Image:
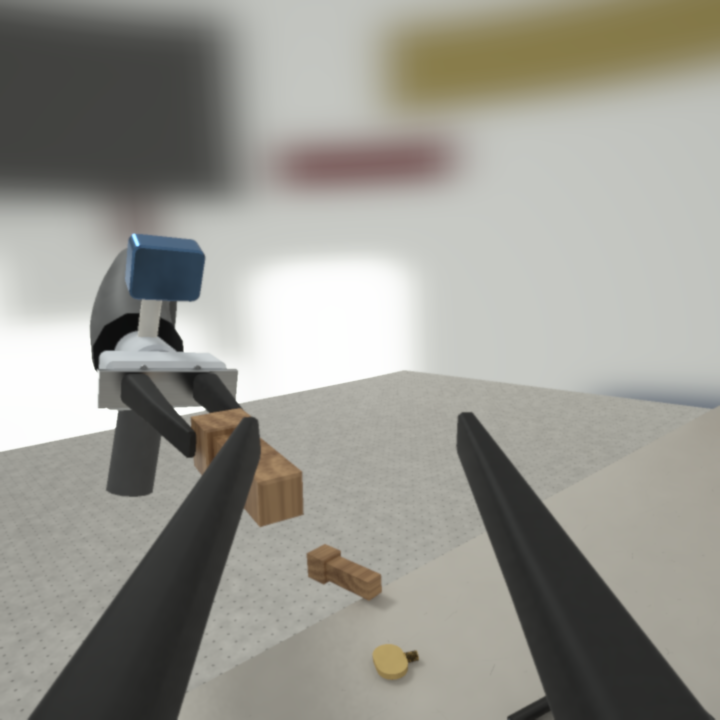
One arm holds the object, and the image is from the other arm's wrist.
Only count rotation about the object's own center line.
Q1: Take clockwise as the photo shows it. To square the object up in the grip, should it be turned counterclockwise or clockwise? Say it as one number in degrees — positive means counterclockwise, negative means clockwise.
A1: -7
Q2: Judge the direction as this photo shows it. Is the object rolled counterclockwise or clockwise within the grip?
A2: Counterclockwise
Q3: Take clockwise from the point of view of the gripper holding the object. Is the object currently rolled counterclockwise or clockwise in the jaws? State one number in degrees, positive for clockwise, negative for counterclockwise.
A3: +7
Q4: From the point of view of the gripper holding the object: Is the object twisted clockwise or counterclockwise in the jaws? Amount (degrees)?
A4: Clockwise, 7°
